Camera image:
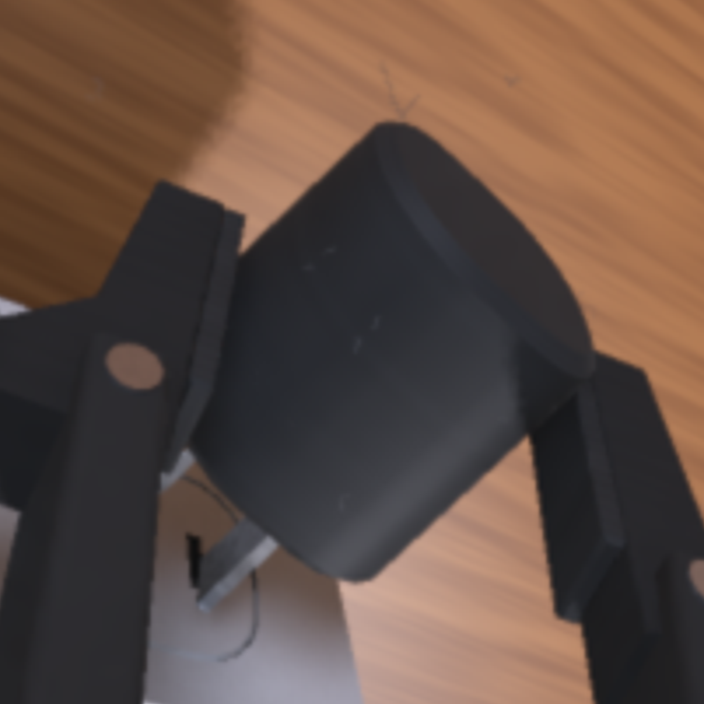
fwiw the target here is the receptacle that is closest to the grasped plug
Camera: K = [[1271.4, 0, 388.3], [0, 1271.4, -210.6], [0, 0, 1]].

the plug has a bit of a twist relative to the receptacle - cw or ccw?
cw
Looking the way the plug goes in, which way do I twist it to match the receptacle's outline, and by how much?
Counterclockwise, 14°
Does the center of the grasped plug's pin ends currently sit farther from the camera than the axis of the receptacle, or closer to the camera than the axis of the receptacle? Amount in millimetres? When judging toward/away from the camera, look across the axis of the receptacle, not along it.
4 mm closer
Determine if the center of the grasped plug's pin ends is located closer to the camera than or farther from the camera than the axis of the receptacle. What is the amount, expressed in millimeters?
4 mm closer
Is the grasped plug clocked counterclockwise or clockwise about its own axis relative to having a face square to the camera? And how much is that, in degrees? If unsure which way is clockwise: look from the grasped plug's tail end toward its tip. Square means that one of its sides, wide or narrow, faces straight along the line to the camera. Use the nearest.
26° counterclockwise
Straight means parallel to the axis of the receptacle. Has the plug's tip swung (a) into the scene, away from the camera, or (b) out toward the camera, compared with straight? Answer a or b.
b
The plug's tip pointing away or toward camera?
toward
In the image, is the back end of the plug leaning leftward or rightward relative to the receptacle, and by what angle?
Rightward, 10°
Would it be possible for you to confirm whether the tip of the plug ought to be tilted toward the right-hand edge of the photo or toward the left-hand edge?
It ought to be tilted toward the right-hand edge.
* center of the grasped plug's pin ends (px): (156, 550)
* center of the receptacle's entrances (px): (144, 546)
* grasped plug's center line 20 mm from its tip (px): (294, 420)
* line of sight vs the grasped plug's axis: 59°
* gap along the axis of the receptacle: 4 mm
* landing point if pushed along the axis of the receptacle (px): (138, 576)
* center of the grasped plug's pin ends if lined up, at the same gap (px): (163, 521)
